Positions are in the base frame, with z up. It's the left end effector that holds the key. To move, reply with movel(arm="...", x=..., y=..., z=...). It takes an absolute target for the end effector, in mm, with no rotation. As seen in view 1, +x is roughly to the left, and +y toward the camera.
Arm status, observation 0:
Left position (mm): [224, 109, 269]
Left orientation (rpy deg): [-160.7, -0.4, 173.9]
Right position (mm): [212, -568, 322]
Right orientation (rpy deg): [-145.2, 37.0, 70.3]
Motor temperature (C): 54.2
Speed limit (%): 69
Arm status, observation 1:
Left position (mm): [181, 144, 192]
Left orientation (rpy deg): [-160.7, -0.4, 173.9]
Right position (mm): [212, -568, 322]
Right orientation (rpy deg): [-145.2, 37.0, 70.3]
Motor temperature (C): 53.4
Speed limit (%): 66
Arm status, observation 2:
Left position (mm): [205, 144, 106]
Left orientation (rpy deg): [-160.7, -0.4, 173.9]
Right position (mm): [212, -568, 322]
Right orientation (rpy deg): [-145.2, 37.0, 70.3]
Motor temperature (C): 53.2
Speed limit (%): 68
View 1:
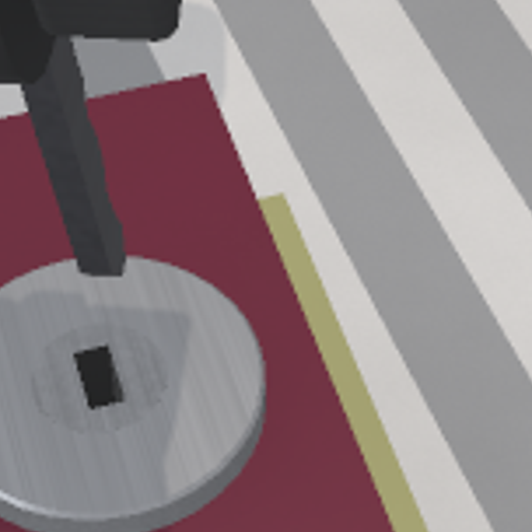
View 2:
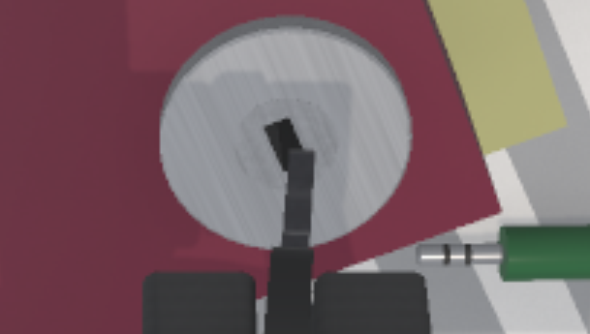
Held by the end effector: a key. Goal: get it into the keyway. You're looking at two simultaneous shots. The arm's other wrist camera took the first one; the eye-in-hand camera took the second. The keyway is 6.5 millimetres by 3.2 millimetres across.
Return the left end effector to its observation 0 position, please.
movel(arm="left", x=224, y=109, z=269)
